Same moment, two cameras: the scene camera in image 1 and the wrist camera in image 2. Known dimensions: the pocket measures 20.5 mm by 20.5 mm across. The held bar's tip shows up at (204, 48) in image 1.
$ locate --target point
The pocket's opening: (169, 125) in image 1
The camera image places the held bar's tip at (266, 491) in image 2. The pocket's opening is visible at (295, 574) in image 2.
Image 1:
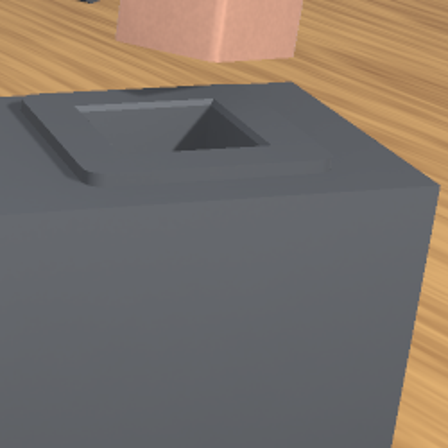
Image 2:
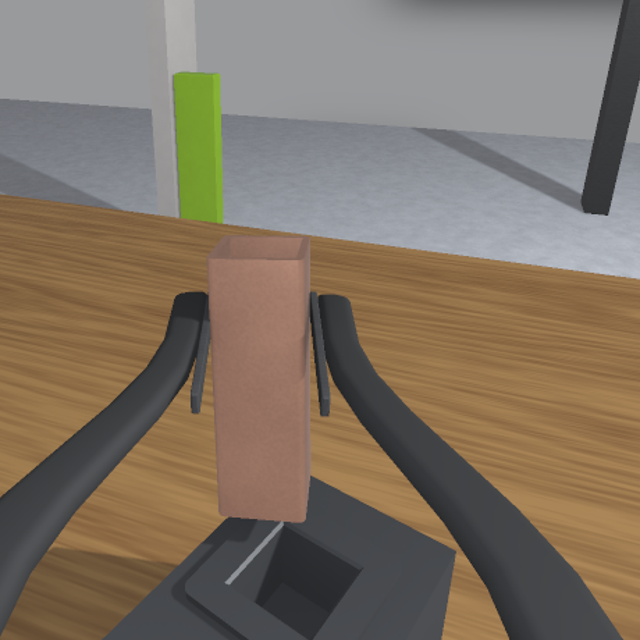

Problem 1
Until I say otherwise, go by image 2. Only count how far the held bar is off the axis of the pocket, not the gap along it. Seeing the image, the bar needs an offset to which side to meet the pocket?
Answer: The right
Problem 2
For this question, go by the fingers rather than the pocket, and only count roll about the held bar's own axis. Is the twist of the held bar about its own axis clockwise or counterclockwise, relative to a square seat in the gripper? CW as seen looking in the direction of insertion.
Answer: clockwise
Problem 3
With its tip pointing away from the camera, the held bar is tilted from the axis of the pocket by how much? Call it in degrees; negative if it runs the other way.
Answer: -8
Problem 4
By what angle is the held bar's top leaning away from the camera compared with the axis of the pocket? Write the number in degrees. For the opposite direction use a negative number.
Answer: 8
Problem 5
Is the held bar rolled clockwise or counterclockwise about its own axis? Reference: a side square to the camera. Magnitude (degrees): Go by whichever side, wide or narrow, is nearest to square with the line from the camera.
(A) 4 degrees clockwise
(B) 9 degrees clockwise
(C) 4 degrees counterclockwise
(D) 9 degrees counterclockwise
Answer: B
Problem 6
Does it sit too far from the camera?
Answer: Yes.
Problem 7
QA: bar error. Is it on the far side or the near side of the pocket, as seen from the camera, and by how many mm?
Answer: Far side, 17 mm
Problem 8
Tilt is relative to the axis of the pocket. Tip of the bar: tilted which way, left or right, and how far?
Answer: 2° to the right
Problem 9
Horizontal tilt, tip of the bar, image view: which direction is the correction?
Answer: Left
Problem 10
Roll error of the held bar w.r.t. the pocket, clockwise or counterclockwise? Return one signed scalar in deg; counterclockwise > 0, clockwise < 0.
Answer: 29
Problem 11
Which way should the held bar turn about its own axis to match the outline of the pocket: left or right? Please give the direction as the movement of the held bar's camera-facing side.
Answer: left
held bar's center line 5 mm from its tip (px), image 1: (209, 14)
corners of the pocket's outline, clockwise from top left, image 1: (80, 107), (210, 100), (264, 144), (124, 152)
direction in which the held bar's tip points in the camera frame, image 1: [-0.08, 0.92, 0.38]
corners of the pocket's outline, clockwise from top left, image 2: (283, 522), (359, 567), (309, 637), (229, 582)
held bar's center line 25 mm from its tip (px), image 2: (264, 398)
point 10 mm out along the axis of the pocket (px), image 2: (296, 541)
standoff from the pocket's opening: 6 mm
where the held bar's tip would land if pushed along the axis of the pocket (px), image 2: (266, 511)
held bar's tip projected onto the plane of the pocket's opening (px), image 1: (199, 89)
